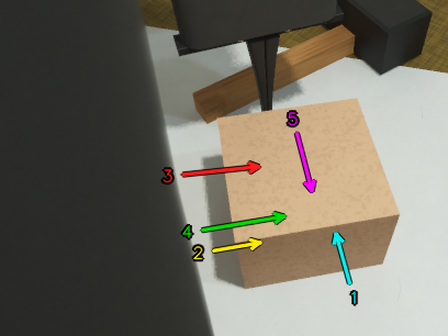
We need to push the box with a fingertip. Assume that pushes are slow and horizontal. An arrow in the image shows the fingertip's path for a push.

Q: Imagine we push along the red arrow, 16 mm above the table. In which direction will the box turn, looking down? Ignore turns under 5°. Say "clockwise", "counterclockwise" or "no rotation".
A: clockwise
